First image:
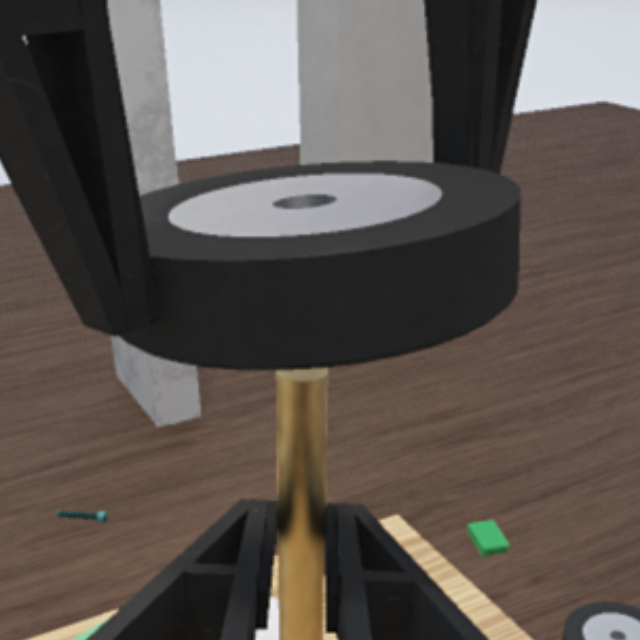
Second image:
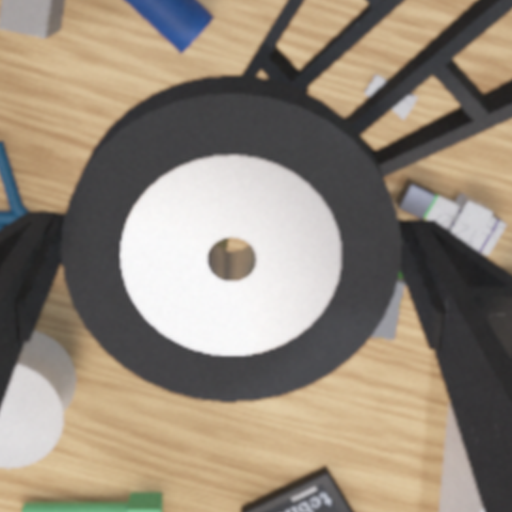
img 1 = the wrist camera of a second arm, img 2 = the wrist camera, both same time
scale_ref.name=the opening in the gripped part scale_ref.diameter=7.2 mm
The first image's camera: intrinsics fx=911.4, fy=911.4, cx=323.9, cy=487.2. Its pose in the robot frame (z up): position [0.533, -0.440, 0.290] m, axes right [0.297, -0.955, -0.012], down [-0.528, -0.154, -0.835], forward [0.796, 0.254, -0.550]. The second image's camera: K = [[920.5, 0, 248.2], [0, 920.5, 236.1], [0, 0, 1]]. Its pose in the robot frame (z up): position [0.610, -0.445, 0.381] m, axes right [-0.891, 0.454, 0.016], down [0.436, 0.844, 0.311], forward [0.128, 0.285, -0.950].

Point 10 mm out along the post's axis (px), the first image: (302, 296)
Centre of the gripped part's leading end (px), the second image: (232, 228)
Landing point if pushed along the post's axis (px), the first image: (311, 396)
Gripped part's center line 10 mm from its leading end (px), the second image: (231, 257)
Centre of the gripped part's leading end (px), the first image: (313, 296)

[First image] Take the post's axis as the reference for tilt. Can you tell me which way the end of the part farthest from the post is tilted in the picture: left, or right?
Left
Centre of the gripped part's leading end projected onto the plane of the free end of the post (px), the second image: (238, 201)
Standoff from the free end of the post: 13 mm
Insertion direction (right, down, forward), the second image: [0.07, -0.35, 0.93]
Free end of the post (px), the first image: (302, 371)

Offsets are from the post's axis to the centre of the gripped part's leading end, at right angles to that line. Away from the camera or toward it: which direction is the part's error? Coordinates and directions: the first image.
Toward the camera.

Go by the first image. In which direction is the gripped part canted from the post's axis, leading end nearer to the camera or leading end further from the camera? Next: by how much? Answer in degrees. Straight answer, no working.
Further, 1°

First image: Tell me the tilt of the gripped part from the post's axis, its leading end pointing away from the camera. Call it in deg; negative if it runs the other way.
+1
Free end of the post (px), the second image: (207, 241)

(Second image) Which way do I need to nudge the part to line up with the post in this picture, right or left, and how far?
Left, 3 mm

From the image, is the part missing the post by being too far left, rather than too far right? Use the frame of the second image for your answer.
No
